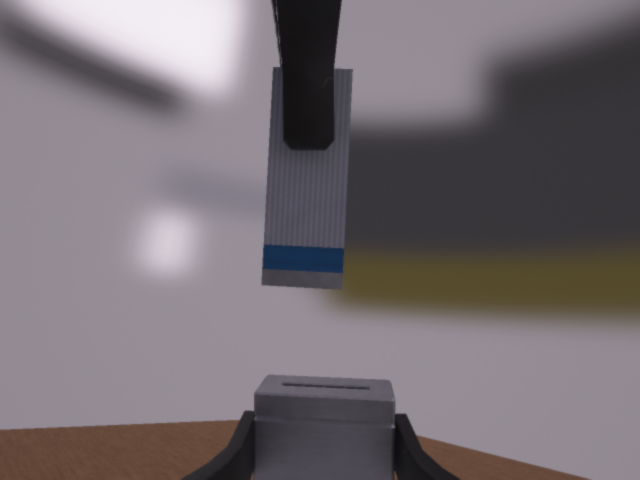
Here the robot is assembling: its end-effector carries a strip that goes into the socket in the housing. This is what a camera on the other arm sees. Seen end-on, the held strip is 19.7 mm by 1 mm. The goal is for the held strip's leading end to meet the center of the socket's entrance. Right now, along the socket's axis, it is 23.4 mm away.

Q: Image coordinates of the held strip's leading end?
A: [301, 287]
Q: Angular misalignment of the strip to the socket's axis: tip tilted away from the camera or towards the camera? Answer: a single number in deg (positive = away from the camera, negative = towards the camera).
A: 0
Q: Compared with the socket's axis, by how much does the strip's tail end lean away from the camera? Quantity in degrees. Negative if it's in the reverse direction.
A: 0
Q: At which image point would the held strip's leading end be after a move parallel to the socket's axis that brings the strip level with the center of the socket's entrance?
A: [300, 384]
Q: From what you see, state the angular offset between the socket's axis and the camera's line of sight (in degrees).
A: 71°
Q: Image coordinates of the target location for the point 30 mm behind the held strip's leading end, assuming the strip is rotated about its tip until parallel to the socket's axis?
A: [303, 164]
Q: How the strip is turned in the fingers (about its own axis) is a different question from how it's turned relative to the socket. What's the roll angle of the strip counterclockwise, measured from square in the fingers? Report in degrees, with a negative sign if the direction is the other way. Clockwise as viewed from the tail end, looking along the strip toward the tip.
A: -9
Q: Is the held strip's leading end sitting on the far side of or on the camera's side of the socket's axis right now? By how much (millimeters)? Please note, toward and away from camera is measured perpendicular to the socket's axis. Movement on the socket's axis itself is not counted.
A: far side, 0.9 mm
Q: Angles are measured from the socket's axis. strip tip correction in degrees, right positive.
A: 2
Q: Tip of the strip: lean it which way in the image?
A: Right
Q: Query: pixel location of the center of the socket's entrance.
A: [325, 385]
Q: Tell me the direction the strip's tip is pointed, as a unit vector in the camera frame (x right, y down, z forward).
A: [-0.05, 1.00, -0.02]
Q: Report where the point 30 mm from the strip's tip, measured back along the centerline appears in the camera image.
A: [307, 164]
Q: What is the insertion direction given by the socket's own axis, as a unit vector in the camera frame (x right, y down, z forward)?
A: [-0.01, 1.00, -0.02]
